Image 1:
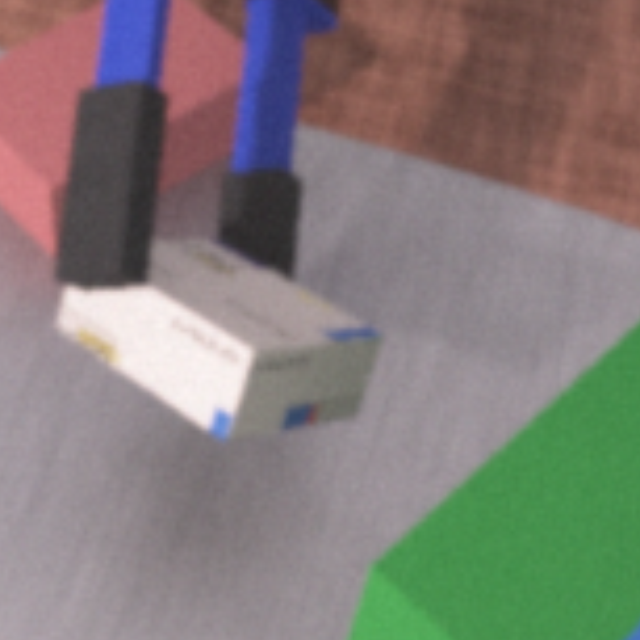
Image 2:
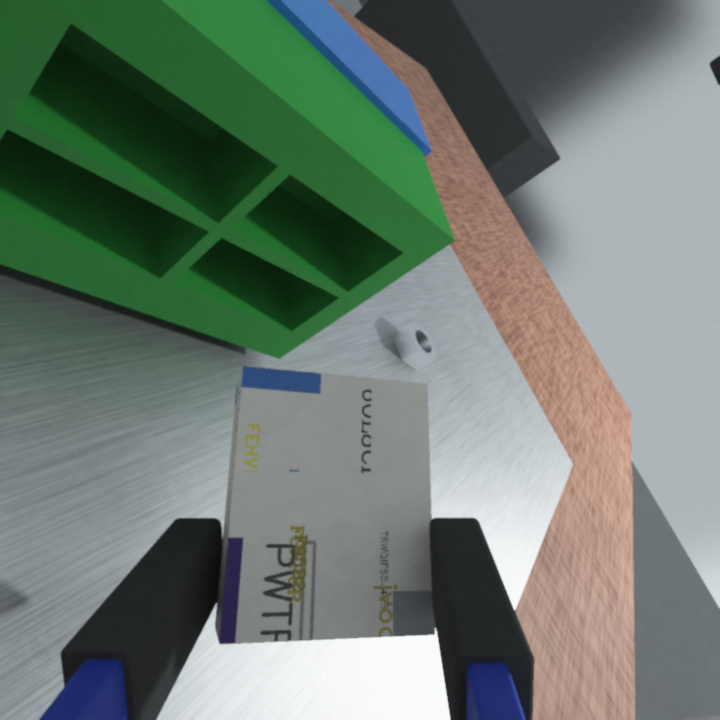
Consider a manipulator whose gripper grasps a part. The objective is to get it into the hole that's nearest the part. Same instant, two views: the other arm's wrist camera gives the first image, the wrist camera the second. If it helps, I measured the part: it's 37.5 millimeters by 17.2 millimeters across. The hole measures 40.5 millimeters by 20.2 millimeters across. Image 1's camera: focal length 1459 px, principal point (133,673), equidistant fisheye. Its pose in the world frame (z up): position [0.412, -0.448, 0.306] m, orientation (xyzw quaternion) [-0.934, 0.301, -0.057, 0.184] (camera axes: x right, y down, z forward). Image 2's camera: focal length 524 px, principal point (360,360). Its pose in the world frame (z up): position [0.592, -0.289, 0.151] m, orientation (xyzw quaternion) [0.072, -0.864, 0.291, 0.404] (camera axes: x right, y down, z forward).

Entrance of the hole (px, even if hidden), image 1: (464,521)
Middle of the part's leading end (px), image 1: (308,386)
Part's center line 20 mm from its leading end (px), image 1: (231,338)
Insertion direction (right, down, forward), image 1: [0.68, 0.68, -0.28]
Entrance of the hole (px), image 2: (323,242)
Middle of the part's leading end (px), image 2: (329,386)
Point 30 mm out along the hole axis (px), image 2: (345,345)
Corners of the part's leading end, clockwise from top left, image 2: (243,365), (427,383), (397,402), (236,388)
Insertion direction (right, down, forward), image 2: [-0.19, -0.86, 0.48]
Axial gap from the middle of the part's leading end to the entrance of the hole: 38 mm
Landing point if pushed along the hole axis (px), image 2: (304,249)
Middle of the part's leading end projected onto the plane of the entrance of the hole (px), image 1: (467,527)
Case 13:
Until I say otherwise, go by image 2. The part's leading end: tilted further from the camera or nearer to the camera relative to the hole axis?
Nearer
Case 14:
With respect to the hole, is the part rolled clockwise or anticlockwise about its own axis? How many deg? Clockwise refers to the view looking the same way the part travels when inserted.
33 degrees anticlockwise
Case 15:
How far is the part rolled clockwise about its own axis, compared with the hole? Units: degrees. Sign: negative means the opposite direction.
-33
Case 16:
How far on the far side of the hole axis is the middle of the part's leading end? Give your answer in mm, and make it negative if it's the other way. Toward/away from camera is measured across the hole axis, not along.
1
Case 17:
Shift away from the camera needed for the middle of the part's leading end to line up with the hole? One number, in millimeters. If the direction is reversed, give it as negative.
-1
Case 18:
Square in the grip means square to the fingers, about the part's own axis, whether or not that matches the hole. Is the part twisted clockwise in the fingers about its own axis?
Yes
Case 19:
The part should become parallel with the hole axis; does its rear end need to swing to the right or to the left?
Right
